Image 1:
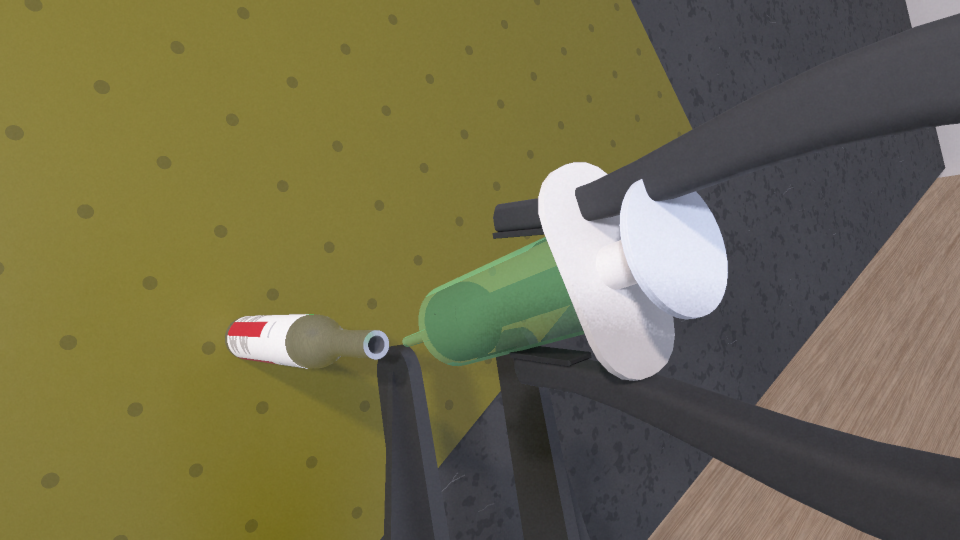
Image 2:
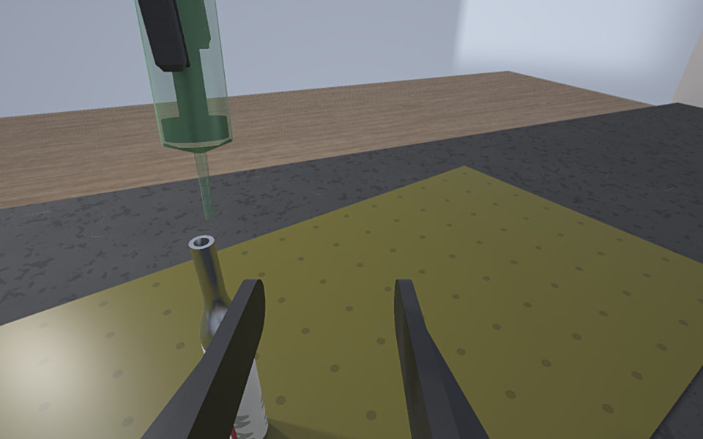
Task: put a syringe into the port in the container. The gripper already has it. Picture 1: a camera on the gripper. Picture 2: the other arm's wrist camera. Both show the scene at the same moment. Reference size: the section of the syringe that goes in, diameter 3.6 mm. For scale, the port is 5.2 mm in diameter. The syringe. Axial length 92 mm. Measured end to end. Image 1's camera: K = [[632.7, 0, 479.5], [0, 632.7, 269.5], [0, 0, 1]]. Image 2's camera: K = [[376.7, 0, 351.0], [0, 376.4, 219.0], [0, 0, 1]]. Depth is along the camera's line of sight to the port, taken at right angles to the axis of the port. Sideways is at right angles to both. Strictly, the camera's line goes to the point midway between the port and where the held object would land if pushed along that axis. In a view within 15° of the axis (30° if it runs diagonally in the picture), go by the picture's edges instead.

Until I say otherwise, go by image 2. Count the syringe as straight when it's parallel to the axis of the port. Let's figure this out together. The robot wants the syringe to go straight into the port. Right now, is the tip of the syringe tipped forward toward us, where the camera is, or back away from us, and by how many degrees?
Forward toward us, 11 degrees.

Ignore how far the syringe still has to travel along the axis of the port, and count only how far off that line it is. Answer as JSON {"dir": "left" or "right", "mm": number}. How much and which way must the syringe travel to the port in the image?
{"dir": "left", "mm": 4.4}

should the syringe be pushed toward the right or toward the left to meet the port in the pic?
toward the left

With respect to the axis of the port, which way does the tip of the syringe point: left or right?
left

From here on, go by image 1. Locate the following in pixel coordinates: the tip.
(407, 341)

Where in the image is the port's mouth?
(376, 344)

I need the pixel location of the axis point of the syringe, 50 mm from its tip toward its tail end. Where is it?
(518, 301)

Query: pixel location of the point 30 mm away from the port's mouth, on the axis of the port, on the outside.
(435, 348)

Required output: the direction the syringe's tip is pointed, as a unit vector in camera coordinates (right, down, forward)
[-0.57, 0.26, 0.78]

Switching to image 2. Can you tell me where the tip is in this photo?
(210, 218)

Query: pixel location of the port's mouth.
(201, 242)

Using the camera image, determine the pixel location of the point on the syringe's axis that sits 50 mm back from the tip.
(184, 50)

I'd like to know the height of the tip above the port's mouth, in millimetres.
9.1 mm

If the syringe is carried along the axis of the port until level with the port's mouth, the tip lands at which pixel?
(215, 241)

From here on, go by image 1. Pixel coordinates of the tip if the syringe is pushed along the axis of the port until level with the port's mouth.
(390, 341)

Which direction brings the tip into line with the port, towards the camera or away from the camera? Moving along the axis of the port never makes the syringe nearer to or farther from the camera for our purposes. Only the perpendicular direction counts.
towards
